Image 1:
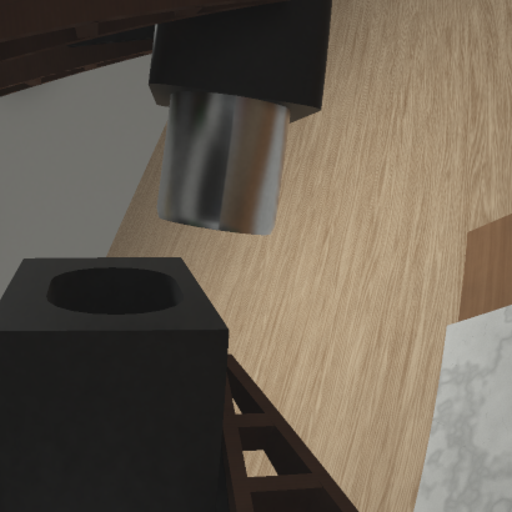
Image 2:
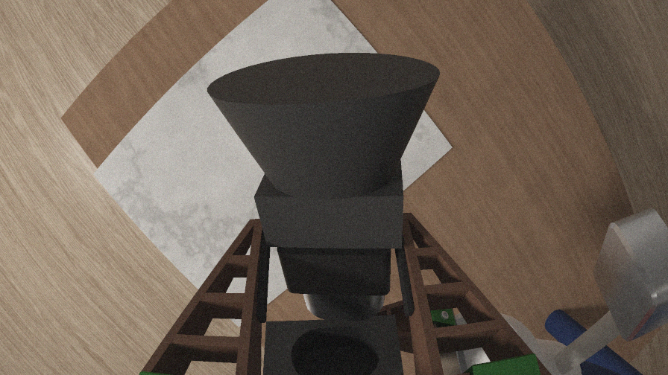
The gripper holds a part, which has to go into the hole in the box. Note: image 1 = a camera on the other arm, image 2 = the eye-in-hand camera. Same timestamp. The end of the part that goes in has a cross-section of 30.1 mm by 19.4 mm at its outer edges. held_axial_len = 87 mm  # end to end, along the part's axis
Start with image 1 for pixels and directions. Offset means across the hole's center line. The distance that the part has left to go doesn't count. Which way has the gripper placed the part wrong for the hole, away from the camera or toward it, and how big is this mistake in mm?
Toward the camera, 3.0 mm.

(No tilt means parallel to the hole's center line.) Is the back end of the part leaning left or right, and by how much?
Right, 7°

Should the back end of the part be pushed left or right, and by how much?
Left, 7°

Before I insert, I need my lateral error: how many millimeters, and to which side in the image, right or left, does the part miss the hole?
17.1 mm, right

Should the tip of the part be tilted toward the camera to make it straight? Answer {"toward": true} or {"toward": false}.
{"toward": false}

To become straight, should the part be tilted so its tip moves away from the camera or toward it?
It should be tilted so its tip moves away from the camera.
